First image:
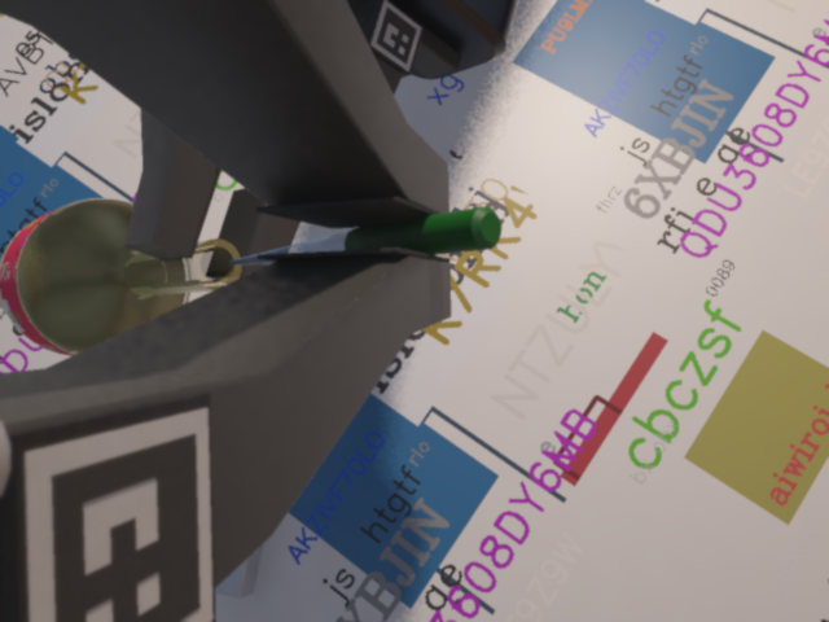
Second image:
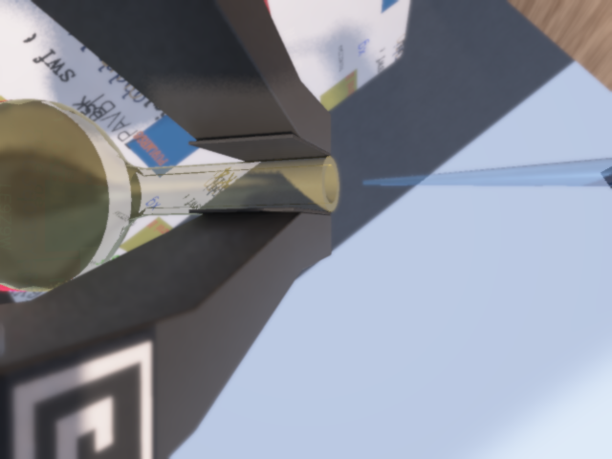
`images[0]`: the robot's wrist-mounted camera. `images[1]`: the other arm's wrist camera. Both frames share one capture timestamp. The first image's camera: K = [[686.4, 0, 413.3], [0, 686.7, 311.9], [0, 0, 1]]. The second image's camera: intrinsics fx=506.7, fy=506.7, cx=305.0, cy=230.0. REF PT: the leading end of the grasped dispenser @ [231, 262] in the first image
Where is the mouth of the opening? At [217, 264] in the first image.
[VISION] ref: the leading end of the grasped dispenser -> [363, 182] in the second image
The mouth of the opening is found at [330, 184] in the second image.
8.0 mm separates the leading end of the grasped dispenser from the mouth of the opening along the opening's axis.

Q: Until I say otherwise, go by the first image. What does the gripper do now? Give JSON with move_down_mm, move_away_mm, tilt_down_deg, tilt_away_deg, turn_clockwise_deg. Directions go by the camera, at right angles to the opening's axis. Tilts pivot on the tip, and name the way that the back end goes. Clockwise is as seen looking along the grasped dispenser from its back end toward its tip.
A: {"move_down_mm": 0.0, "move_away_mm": 0.0, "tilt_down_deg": 0, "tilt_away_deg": 0, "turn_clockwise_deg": 0}
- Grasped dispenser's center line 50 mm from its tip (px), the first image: [345, 247]
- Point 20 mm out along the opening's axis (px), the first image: [253, 259]
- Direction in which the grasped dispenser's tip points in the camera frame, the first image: [-0.64, 0.00, 0.77]
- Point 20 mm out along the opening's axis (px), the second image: [415, 180]
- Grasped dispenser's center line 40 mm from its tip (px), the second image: [553, 174]
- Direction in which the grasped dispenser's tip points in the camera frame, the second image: [-0.93, 0.01, 0.37]
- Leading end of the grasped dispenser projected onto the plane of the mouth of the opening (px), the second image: [330, 184]
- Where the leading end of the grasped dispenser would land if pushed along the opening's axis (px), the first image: [217, 264]
